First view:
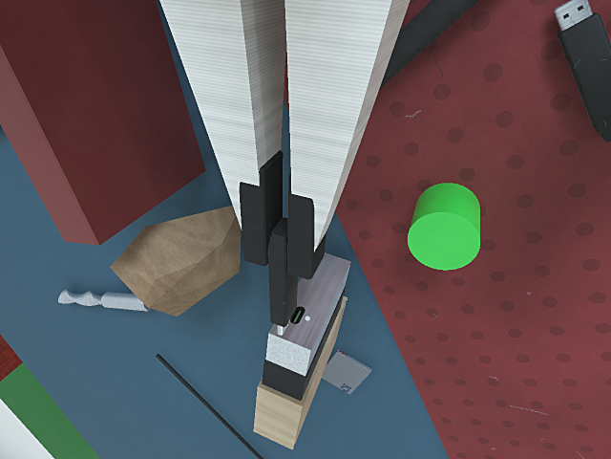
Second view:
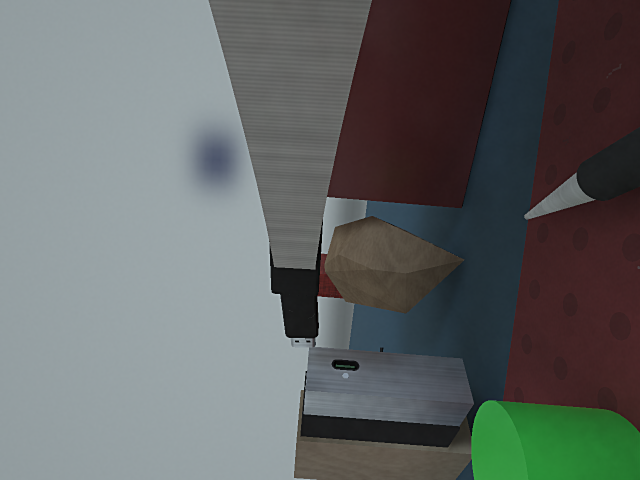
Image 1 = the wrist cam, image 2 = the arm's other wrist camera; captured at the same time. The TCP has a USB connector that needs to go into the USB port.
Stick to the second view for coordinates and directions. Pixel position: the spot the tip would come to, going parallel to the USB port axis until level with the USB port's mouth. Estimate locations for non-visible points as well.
(302, 360)

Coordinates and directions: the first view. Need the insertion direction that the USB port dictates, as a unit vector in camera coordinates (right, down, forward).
[-0.12, 0.80, 0.58]

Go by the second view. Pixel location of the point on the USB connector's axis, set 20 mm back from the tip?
(299, 303)

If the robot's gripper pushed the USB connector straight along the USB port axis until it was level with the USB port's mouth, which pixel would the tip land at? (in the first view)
(281, 343)

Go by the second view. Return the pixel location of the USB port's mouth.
(345, 365)

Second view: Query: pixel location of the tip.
(303, 344)

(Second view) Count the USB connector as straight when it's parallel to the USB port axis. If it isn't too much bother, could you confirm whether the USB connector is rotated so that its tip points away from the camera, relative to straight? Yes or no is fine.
No

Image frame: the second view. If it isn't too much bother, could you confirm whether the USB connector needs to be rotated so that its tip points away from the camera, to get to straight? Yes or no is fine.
Yes

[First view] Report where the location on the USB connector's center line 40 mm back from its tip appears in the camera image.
(283, 242)

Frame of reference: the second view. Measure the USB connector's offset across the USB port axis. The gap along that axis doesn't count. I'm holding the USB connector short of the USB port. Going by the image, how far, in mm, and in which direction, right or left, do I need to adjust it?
15.2 mm, right

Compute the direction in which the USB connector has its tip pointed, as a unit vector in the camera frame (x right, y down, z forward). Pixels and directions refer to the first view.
[-0.04, 0.76, 0.65]

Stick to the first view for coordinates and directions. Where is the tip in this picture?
(283, 326)

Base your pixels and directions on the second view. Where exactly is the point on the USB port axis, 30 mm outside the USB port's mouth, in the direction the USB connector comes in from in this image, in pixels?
(356, 310)

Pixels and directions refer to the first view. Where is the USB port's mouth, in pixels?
(297, 315)

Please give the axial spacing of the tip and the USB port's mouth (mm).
9.5 mm

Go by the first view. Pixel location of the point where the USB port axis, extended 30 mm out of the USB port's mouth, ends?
(307, 258)

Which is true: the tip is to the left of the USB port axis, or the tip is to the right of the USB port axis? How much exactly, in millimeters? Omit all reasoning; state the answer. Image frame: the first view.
Left, 4.5 mm
